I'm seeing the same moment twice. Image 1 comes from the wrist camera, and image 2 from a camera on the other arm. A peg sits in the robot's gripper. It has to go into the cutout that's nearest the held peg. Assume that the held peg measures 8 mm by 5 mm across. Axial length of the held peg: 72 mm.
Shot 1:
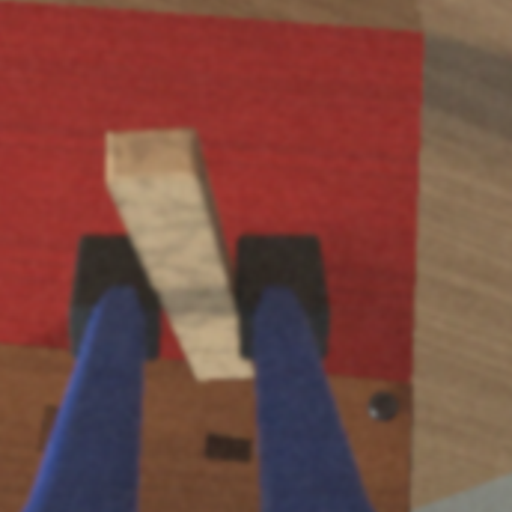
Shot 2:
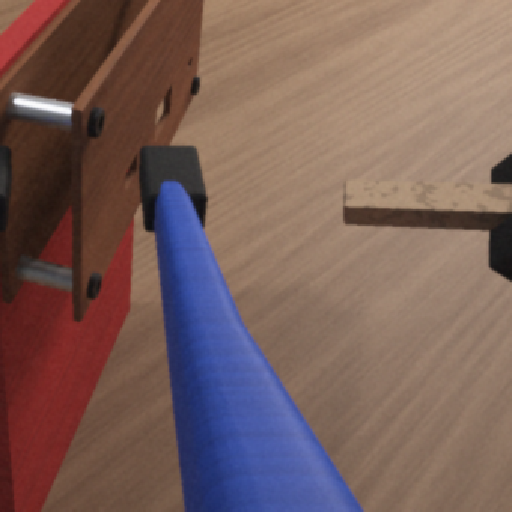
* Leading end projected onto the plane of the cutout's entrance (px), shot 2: [131, 158]
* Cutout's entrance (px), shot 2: [131, 171]
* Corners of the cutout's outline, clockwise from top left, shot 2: [137, 151], [136, 171], [125, 191], [126, 172]
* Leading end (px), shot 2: [343, 202]
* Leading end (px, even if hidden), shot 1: [225, 361]
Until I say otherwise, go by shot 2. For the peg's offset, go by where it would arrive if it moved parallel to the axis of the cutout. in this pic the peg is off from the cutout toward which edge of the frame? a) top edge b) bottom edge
a
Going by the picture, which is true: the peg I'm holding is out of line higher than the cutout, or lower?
higher
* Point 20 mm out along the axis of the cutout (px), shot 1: [228, 404]
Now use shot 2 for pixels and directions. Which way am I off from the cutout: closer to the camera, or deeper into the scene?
Closer to the camera.
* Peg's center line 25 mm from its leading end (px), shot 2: [480, 206]
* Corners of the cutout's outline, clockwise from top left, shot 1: [206, 430], [253, 435], [250, 463], [203, 458]
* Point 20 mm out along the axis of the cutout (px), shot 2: [221, 190]
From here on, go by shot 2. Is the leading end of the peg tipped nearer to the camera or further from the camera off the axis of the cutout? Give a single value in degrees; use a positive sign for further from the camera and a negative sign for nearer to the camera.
2
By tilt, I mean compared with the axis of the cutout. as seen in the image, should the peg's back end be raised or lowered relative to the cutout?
it should be lowered.
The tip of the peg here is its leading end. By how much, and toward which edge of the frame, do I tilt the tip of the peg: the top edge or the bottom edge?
10° toward the top edge
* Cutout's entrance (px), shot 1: [228, 446]
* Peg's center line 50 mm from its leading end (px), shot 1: [181, 239]
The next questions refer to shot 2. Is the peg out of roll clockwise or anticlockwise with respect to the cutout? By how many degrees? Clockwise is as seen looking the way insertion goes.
Anticlockwise, 7°
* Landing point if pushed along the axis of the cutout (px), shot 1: [226, 465]
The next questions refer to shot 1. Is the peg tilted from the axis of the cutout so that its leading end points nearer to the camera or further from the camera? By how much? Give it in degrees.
Further, 9°
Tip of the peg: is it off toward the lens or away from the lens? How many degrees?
Away from the lens, 9°
